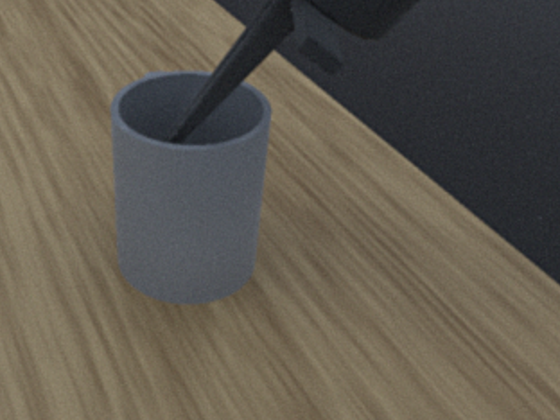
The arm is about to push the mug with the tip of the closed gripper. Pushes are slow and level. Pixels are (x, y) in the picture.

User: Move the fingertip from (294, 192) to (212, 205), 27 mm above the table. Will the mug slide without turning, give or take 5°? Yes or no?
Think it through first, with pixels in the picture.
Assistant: In the picture, it goes mostly left.
The center of mass is at (184, 190). Projected to the push's height, it's at (184, 210).
The push's line passes through the center of mass.
Pushing left, through the center of mass, slides it with almost no turn.
Answer: Yes
